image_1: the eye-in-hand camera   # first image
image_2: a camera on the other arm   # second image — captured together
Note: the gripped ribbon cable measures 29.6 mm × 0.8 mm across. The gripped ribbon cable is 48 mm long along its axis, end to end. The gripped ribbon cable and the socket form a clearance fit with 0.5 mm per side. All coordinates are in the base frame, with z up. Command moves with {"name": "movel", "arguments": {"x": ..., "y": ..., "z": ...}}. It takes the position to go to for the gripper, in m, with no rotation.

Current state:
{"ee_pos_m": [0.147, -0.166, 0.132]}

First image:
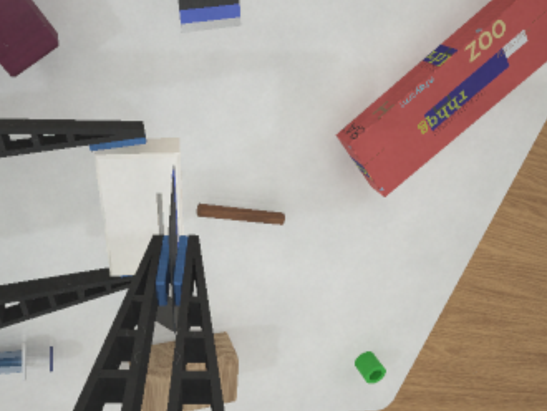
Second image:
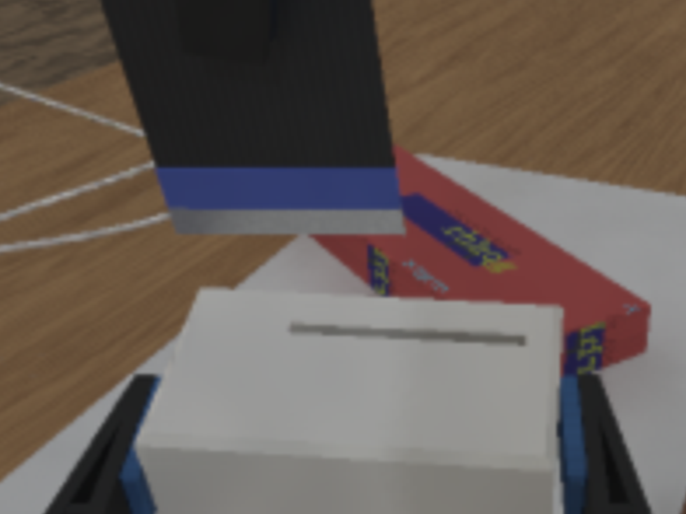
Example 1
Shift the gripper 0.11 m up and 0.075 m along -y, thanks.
{"name": "movel", "arguments": {"x": 0.147, "y": -0.241, "z": 0.242}}
